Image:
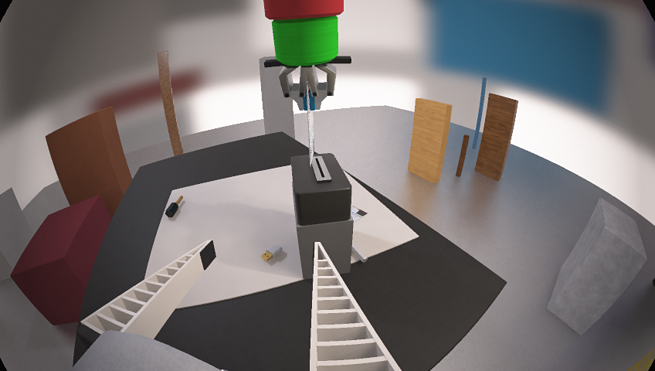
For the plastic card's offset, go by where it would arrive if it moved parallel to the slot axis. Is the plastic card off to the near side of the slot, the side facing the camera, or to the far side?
far

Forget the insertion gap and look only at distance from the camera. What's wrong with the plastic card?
Too far from the camera.

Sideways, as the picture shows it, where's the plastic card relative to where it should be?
Too far left

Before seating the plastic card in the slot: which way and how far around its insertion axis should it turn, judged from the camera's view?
counterclockwise 11°

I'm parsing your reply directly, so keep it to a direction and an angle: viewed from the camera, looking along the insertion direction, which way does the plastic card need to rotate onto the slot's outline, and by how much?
counterclockwise 11°

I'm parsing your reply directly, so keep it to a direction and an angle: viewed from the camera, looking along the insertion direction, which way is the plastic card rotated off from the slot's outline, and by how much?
clockwise 11°
